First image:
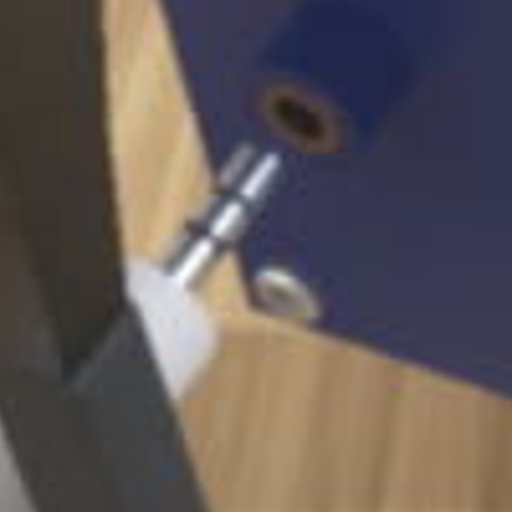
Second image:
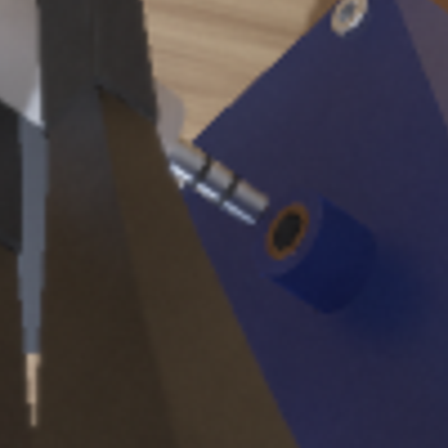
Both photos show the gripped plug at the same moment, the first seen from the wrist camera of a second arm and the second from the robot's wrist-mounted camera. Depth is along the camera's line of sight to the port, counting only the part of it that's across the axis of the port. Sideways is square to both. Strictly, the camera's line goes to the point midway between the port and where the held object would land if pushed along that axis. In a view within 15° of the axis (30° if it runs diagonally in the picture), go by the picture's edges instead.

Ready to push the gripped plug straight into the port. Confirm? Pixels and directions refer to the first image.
Yes. It's lined up and straight, so guide it straight in.
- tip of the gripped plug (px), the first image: x=266, y=159
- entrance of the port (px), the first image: x=299, y=119
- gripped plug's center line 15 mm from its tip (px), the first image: x=143, y=319
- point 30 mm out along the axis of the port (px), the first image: x=47, y=446
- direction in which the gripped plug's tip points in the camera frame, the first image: [0.43, -0.67, 0.60]
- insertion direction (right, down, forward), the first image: [0.43, -0.67, 0.60]
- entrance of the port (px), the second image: x=287, y=231
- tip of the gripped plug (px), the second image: x=257, y=210
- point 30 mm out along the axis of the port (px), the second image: x=56, y=74
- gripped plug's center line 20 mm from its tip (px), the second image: x=104, y=106
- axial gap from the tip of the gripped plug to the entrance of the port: 4.1 mm
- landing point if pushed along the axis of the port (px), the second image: x=288, y=231
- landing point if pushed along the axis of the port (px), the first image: x=298, y=118
